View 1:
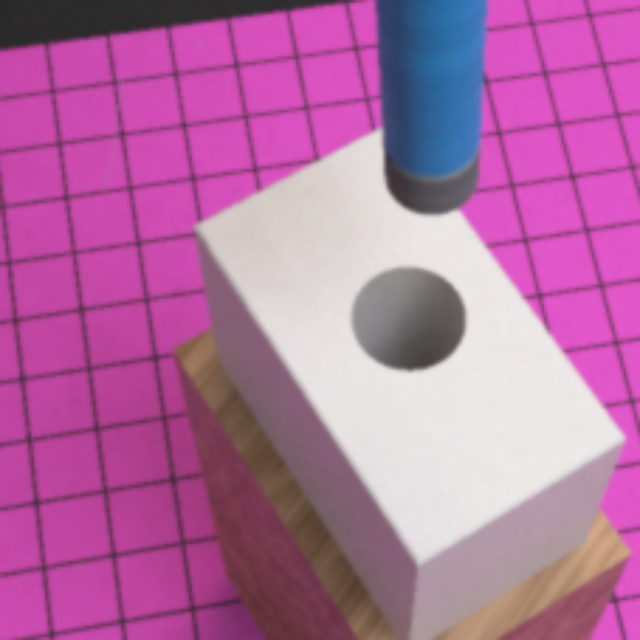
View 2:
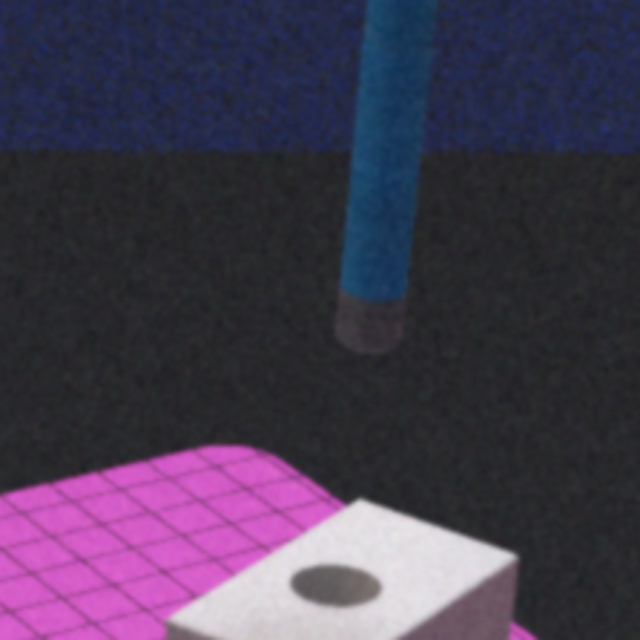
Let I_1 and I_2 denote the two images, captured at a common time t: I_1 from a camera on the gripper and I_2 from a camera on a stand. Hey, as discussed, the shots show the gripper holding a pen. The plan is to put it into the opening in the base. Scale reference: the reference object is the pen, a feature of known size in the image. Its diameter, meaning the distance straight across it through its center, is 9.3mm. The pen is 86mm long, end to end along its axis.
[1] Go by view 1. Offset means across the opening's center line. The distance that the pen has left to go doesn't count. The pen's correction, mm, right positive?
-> -1 mm
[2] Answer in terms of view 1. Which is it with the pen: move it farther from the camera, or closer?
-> Move it farther from the camera, 3 mm.
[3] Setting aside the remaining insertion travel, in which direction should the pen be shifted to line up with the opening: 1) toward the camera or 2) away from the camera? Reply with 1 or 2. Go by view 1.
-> 2
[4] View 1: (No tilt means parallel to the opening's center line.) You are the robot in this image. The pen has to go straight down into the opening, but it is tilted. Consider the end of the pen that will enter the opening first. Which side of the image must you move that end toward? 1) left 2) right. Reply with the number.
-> 1
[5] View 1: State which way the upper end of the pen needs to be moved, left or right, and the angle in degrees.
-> Right, 2 degrees
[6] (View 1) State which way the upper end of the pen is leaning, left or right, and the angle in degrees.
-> Left, 2 degrees
